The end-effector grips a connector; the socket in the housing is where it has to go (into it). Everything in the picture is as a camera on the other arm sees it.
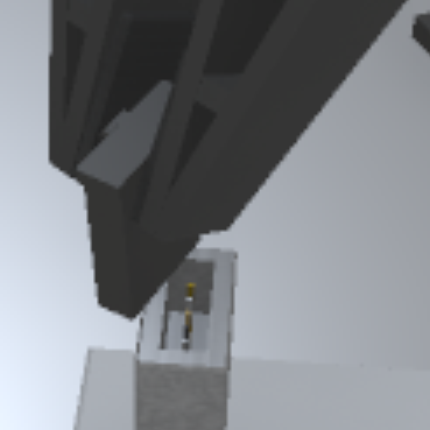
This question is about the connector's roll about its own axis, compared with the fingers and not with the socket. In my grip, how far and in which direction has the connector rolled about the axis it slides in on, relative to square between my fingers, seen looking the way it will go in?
12.6° counterclockwise

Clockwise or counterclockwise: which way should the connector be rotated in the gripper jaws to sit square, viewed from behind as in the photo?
Clockwise

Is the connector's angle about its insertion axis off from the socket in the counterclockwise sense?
No.

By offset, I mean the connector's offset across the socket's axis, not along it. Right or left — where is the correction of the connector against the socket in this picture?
Right

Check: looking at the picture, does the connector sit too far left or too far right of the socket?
Too far left

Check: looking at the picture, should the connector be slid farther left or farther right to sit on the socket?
Farther right

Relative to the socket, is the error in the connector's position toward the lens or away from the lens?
Away from the lens

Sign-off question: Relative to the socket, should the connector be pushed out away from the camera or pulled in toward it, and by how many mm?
In toward the camera, 4 mm

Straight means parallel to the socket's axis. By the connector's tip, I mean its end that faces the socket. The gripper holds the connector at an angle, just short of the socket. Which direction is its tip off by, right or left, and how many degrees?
Right, 2.7 degrees

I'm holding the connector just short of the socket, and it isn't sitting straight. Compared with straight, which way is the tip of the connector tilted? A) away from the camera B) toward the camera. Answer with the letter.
A

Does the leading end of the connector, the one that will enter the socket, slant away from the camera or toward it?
away

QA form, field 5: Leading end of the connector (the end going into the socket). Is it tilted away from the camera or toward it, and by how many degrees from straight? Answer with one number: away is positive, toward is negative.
6.1°
